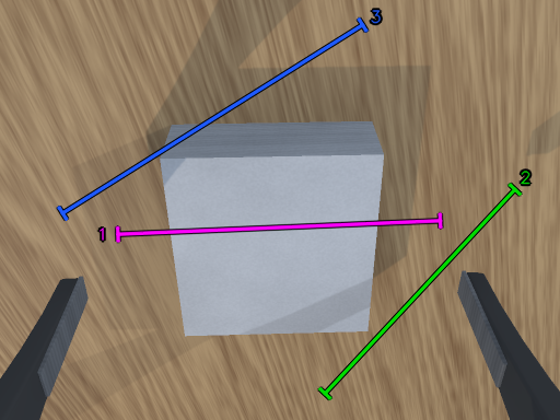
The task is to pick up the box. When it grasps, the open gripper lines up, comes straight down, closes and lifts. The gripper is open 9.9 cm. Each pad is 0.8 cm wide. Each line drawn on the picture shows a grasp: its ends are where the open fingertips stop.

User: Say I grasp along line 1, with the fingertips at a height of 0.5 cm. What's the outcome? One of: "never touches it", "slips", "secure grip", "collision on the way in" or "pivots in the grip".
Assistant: secure grip
